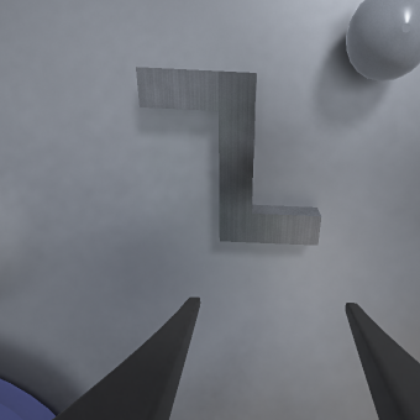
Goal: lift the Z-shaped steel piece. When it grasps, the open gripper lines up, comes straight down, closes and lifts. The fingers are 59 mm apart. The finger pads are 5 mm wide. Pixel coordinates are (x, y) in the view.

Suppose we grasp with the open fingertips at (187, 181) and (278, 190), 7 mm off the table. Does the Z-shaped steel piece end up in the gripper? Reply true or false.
true
